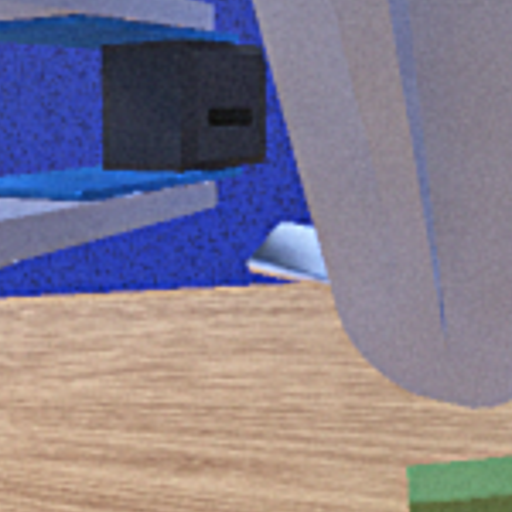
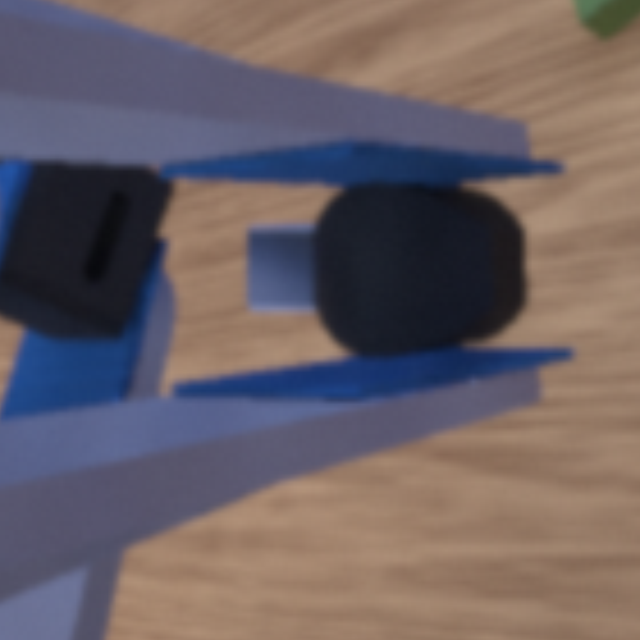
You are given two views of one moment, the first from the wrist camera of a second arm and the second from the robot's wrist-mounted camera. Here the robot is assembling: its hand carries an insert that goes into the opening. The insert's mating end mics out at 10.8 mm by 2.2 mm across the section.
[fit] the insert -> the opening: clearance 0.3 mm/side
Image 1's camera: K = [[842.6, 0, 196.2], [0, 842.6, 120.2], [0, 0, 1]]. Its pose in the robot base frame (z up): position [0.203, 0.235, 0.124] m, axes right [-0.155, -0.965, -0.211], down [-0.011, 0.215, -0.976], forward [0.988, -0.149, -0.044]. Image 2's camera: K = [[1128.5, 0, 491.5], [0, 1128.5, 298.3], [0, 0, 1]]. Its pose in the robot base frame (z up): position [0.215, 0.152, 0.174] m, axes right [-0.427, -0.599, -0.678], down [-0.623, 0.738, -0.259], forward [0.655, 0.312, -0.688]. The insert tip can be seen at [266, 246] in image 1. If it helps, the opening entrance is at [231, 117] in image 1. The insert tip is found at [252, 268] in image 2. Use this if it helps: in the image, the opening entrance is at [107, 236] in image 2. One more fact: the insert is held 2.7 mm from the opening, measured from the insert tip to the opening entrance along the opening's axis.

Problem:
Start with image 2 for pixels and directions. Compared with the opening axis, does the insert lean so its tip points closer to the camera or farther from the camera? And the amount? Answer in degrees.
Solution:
5° closer
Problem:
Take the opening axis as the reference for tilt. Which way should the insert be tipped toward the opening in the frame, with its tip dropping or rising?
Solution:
dropping
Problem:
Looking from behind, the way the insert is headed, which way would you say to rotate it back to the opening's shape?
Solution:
Clockwise.
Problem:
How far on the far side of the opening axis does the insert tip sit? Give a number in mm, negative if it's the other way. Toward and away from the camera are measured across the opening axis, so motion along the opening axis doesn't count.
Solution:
18.5
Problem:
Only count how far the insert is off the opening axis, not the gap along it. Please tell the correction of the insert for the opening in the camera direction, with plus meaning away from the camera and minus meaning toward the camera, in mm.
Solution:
-18.5 mm
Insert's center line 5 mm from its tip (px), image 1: [296, 252]
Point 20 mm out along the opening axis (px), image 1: [360, 116]
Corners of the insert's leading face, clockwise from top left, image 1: [282, 220], [285, 232], [250, 272], [247, 260]
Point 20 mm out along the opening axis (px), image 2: [227, 227]
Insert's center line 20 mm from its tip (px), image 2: [383, 268]
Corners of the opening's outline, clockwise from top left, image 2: [113, 185], [133, 197], [100, 288], [79, 277]
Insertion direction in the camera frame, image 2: [-0.81, 0.02, 0.59]
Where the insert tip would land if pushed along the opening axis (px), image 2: [238, 269]
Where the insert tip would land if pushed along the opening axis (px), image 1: [251, 244]
